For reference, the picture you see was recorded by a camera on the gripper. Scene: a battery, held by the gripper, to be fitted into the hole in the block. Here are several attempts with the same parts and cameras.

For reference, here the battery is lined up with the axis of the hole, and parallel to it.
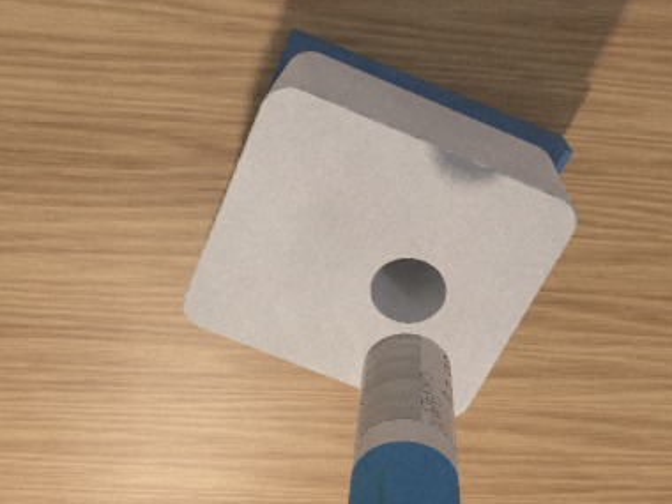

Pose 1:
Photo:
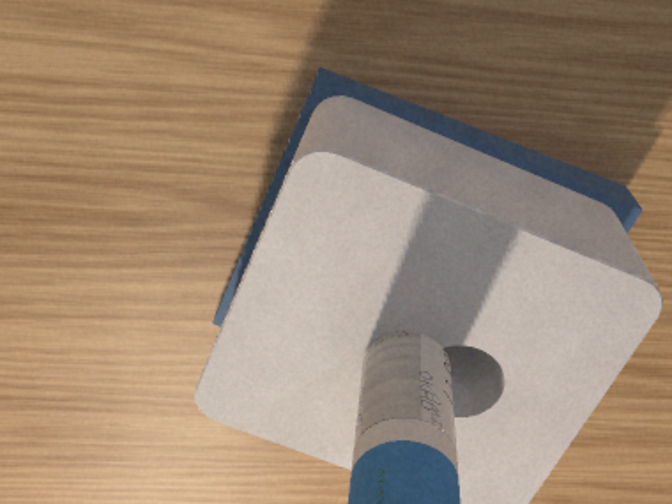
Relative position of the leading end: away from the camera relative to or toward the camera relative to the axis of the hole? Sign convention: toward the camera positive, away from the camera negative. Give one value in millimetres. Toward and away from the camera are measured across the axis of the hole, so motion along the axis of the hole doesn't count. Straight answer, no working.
5
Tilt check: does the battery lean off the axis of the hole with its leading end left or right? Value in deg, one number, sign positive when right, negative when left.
0.0
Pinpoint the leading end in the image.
(406, 366)

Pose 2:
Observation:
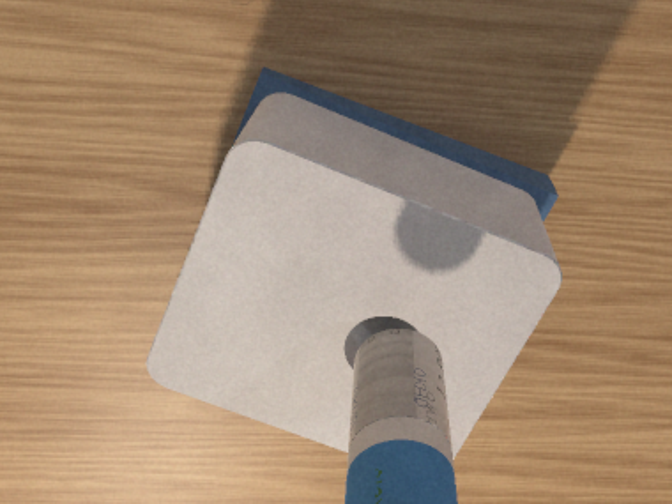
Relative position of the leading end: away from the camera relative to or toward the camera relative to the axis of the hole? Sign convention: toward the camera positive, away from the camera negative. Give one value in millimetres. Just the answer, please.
9
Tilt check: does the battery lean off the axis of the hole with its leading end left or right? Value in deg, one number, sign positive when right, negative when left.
-1.7
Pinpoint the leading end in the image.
(398, 363)

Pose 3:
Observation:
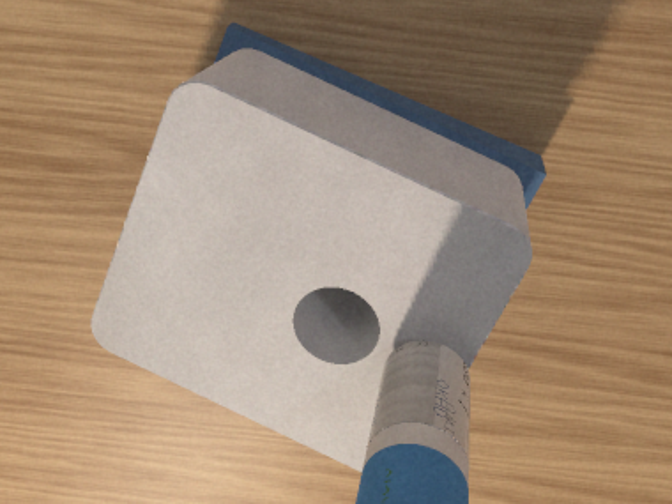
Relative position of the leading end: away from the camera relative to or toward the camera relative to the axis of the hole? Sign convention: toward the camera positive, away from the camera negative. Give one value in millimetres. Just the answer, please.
-5
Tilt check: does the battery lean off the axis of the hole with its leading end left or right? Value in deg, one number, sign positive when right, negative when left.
0.0
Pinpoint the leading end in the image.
(426, 377)

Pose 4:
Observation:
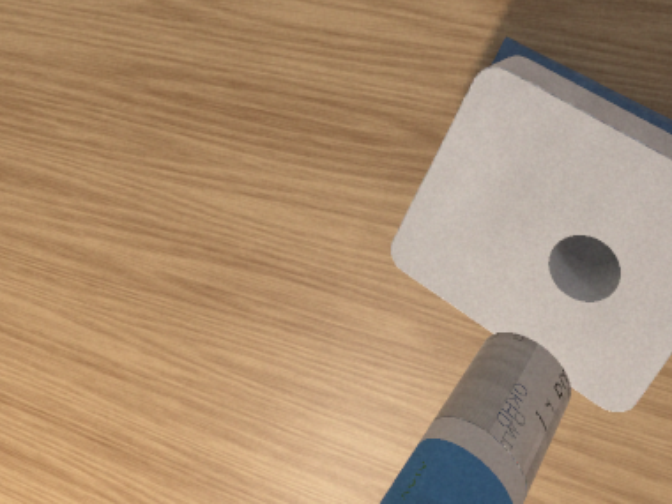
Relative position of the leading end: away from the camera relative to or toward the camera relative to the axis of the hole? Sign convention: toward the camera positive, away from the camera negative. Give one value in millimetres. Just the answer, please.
1
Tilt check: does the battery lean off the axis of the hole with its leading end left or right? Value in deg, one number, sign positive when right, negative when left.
7.7
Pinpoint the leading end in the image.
(525, 371)

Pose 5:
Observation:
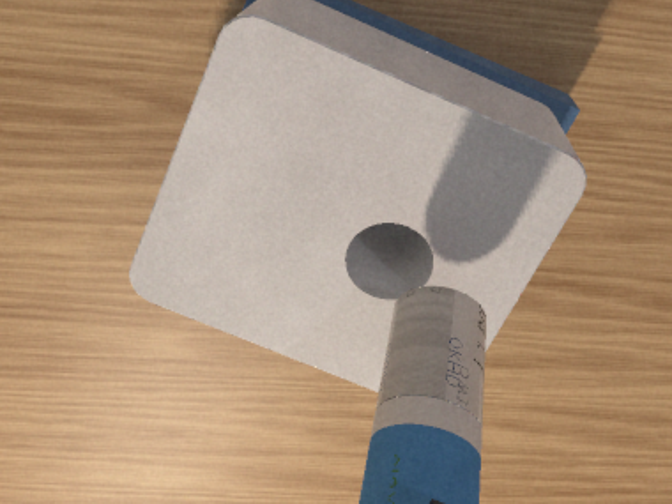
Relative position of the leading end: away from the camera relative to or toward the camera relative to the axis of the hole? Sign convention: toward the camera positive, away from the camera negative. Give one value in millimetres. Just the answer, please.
-4
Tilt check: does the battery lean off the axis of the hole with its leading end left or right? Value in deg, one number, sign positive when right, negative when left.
7.2
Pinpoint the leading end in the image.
(439, 314)

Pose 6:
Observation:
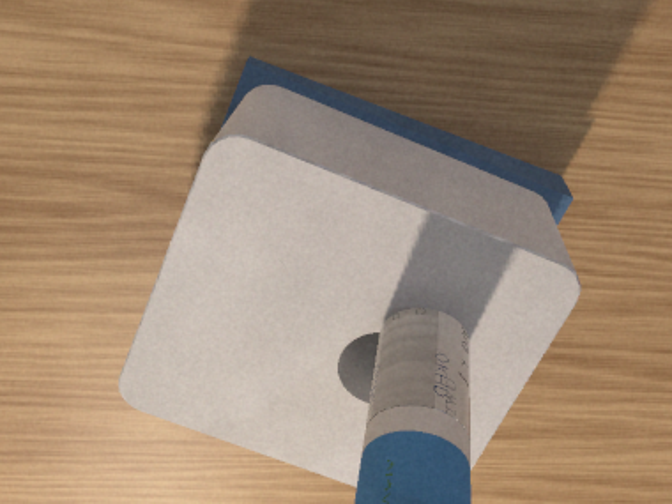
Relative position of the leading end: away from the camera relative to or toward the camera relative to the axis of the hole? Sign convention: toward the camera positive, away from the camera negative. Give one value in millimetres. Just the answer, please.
9
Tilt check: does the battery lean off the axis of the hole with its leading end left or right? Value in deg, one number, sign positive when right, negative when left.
4.5
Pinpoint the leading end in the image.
(424, 340)

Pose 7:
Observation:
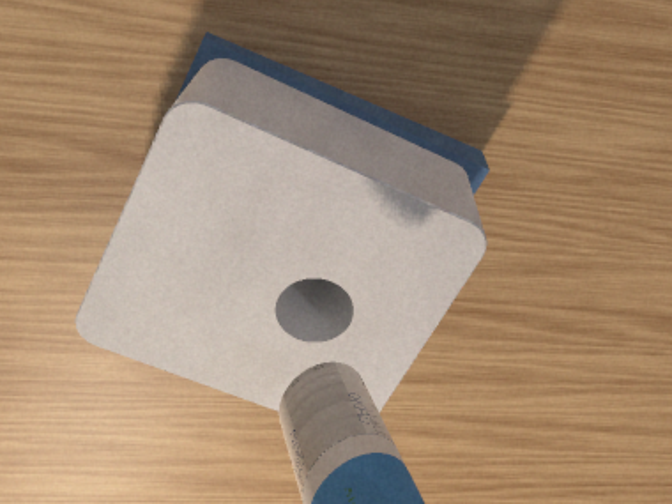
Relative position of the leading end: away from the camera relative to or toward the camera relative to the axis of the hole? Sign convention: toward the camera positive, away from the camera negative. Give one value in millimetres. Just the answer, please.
-2
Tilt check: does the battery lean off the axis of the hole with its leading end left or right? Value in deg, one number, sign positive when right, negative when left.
-17.8
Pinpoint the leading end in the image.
(322, 401)
